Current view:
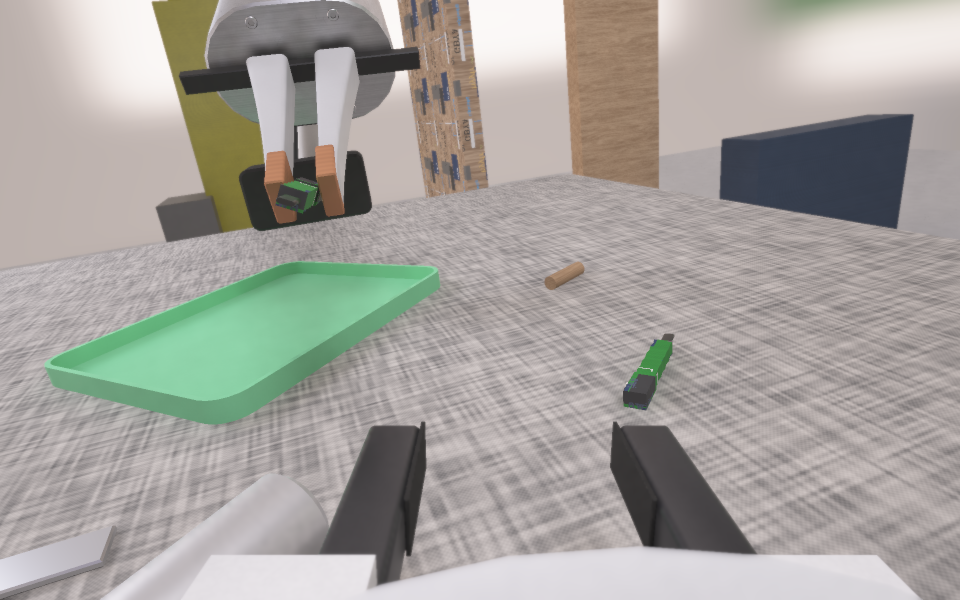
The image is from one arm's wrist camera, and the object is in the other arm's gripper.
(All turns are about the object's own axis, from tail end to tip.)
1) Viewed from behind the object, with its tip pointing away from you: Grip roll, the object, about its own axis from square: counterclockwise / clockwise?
Counterclockwise
